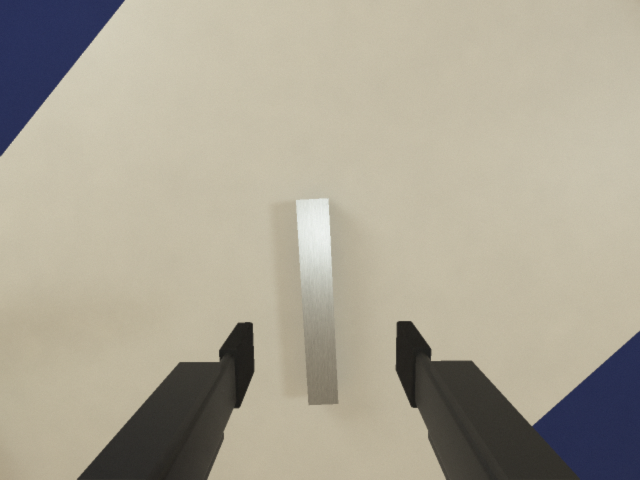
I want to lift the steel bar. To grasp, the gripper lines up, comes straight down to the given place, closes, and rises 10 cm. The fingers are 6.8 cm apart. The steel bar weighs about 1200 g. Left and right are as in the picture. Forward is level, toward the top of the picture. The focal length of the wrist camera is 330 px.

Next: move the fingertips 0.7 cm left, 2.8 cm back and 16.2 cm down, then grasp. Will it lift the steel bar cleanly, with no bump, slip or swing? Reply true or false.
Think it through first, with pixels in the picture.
Open fingertips: [282, 300] and [352, 299]
Their height above the table: 1.6 cm
Way in: clear.
The fingers overlap it by 0.9 cm from their tips.
Width at the pads: 3.0 cm
Once gripped, the pads press on it head-on.
Weight: about 1200 g
Center of mass: [318, 301], 0.3 cm horizontally from the middle of where it's gripped
The pads can hold that.
Answer: true
